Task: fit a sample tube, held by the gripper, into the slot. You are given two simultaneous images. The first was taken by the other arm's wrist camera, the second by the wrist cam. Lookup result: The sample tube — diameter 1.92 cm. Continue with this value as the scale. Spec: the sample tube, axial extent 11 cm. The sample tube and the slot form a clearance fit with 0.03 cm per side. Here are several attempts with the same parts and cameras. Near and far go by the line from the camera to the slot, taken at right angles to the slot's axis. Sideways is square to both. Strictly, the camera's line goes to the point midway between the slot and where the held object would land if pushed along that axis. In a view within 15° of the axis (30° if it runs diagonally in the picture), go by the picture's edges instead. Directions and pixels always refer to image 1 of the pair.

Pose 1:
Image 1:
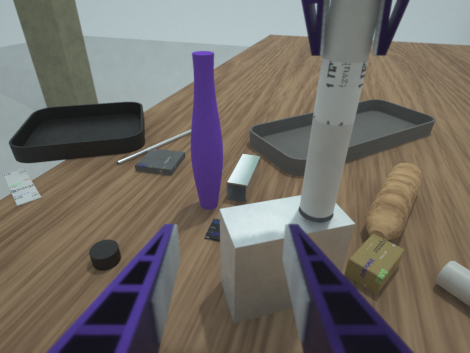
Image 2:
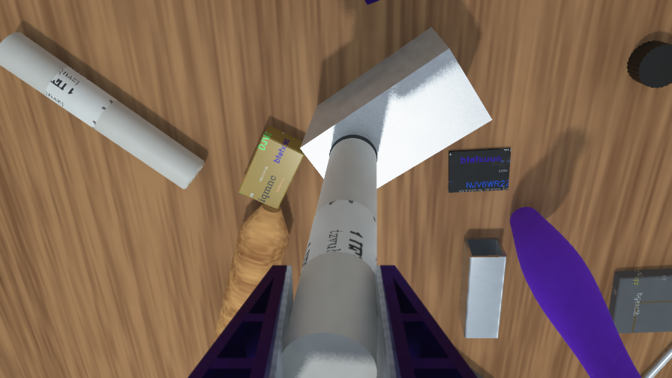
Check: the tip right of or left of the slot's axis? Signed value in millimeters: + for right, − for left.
0.0
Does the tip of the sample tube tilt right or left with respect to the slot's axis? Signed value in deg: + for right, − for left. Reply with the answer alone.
0
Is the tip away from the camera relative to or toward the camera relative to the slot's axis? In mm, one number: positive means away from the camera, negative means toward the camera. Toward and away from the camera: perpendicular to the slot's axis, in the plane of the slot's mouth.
0.0

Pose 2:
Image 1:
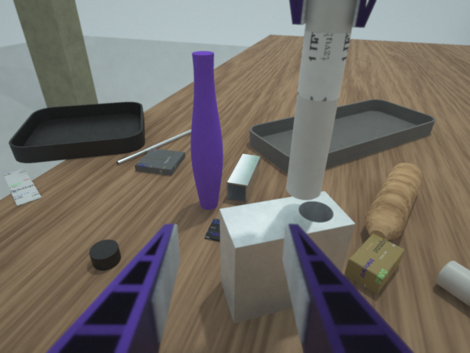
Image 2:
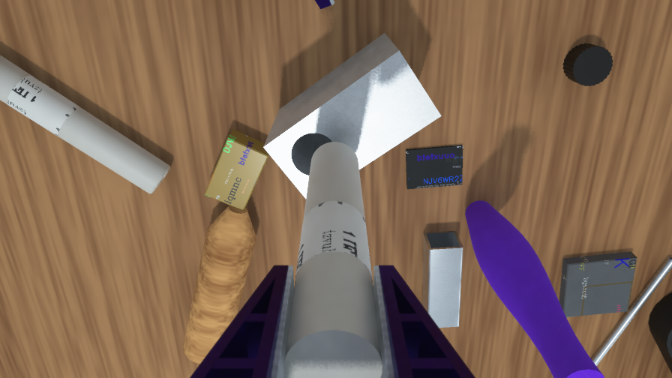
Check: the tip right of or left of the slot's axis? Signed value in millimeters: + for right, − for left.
-8.8
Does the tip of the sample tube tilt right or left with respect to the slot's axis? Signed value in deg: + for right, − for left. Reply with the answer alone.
0

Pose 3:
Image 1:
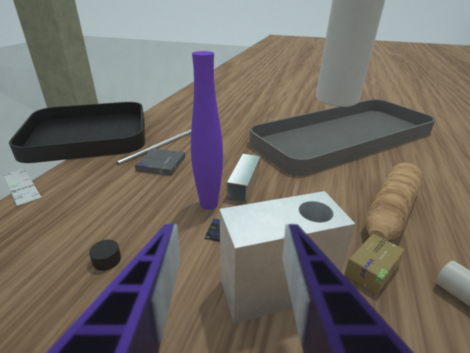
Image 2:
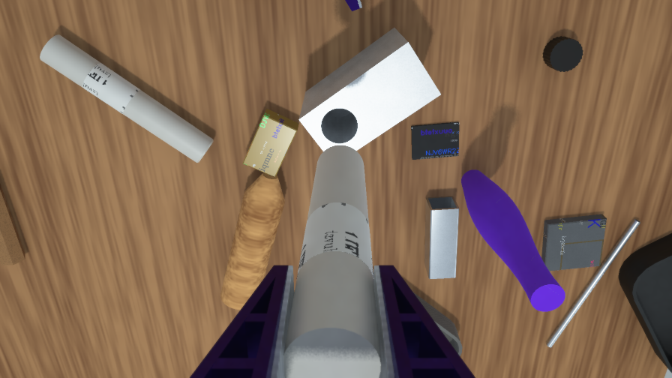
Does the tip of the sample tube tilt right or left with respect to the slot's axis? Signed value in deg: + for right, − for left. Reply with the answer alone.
-1
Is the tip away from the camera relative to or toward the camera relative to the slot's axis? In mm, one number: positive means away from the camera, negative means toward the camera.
-4.2

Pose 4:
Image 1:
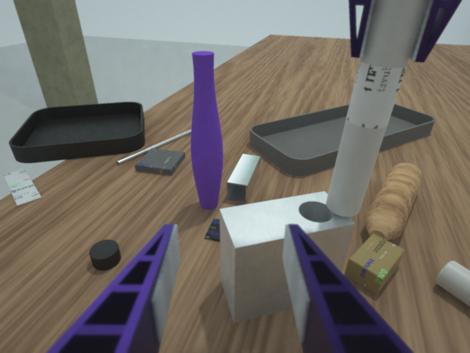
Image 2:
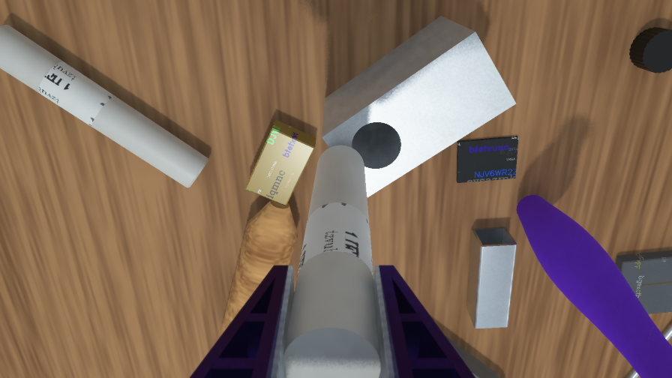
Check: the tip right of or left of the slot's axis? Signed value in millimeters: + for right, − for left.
13.9
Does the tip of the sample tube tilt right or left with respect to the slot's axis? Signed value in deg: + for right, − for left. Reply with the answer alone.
-2
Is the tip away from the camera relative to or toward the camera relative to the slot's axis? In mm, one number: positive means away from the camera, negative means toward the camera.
9.3

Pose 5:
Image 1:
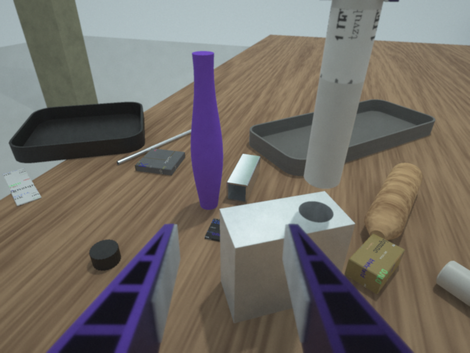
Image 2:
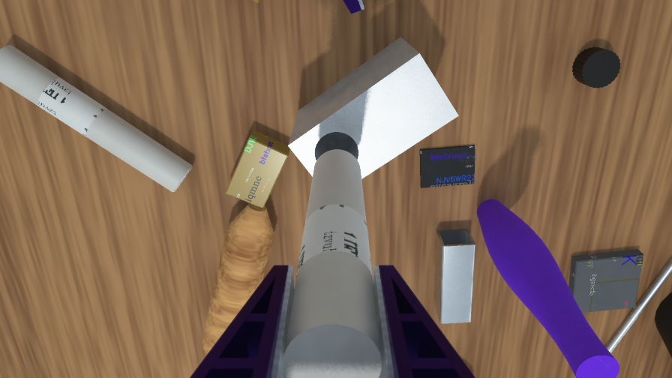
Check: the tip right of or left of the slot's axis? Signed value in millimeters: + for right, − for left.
-0.2
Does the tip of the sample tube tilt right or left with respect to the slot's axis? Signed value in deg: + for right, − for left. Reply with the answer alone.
-1
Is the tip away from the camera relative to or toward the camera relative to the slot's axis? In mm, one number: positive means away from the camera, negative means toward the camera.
0.1
